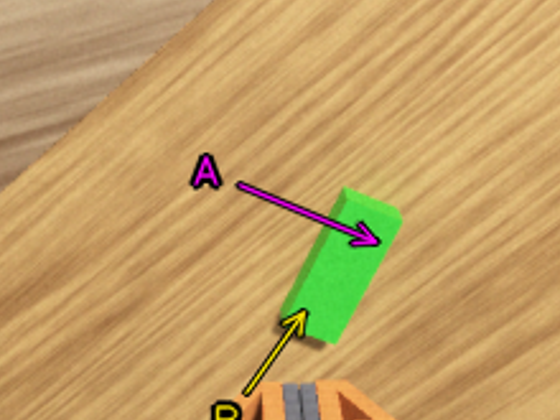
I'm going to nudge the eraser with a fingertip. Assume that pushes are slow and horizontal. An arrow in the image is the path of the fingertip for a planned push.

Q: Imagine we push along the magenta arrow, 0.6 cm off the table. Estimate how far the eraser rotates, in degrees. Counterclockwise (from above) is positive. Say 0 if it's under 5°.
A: -49
